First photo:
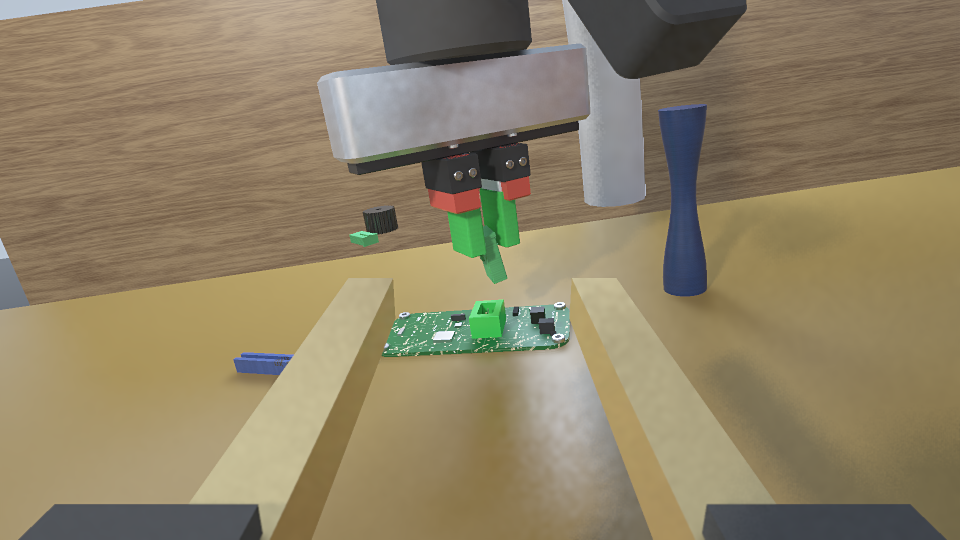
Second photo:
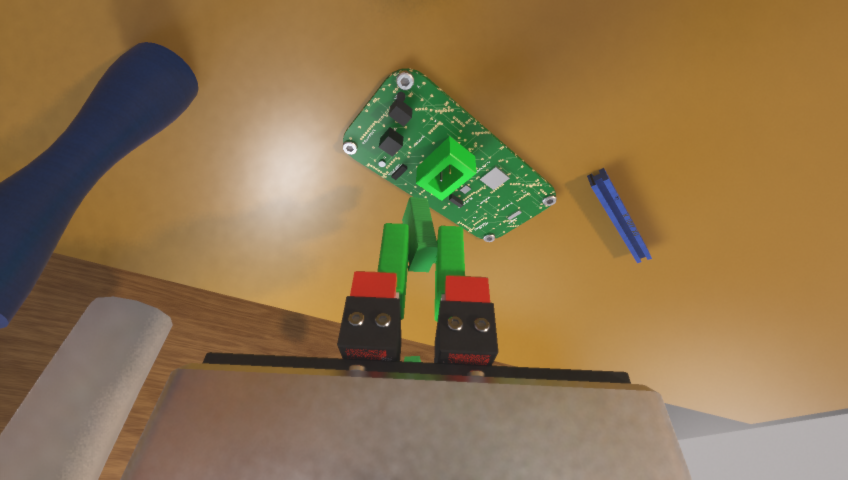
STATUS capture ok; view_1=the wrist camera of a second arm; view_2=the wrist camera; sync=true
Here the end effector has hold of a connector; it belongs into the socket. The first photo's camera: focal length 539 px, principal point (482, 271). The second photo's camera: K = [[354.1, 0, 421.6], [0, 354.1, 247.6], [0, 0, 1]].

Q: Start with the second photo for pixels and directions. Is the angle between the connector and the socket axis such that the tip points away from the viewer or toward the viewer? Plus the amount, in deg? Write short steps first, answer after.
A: Tip at (414, 209)
20 mm back along its center line: (420, 243)
If it were straight, that would be at (412, 244)
The difference has a component of 0.3 px toward the viewer
At about 1.51 px/mm, that's 0.3 / 1.51 = 0.2 mm
Its tail end leans asin(0.2 / 20) = 1° that way, so its tip points away from the viewer
So: away, 1 deg
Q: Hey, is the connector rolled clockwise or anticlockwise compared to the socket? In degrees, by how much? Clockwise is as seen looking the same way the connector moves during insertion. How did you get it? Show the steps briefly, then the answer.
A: Across its tip, its midline runs from (405, 208) to (423, 210)
Matched to the socket, that would run from (407, 205) to (421, 213)
So it's rolled about 25° anticlockwise
So: anticlockwise, 25 deg
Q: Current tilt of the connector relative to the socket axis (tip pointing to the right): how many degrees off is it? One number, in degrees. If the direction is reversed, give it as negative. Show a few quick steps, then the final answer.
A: Tip at (414, 209)
20 mm back along its center line: (420, 243)
If it were straight, that would be at (412, 244)
The difference has a component of 8.7 px to the right
At about 2.4 px/mm, that's 8.7 / 2.4 = 3.6 mm
Its tail end leans asin(3.6 / 20) = 10° that way, so its tip points to the left
So: -10
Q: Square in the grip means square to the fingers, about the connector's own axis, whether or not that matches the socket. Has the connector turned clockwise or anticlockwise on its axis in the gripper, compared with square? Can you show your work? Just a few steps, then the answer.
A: Across its tip, its midline runs from (405, 208) to (423, 210)
Square in the fingers, that would run from (405, 210) to (423, 208)
So it's rolled about 14° clockwise
So: clockwise
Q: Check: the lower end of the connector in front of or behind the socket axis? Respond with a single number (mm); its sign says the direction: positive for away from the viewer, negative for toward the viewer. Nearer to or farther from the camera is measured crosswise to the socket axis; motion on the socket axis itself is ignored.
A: 7.7
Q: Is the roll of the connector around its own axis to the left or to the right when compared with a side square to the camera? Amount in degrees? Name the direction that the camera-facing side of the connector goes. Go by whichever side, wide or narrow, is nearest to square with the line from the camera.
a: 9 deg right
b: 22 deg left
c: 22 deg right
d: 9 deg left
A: c
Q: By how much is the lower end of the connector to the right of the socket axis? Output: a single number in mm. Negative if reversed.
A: -13.6
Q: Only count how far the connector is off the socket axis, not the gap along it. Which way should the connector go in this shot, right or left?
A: It should go right.
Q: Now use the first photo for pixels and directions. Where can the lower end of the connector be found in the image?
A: (497, 277)
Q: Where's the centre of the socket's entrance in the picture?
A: (486, 308)
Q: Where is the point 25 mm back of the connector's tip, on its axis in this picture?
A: (484, 237)
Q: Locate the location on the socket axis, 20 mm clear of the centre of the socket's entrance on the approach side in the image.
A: (481, 274)
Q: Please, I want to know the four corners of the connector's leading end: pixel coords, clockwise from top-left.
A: (486, 275), (499, 270), (508, 278), (494, 284)
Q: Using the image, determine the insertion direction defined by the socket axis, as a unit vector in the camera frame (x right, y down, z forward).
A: [0.13, 0.94, 0.32]
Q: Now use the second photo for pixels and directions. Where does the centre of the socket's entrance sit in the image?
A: (445, 179)
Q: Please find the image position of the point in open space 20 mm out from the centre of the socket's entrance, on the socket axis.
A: (445, 210)
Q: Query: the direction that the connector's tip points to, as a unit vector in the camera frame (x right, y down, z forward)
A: [-0.14, -0.77, 0.62]
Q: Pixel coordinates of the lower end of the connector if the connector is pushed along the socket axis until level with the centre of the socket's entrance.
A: (415, 190)
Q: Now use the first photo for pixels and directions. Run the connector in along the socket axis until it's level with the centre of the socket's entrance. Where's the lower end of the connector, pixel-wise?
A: (499, 297)
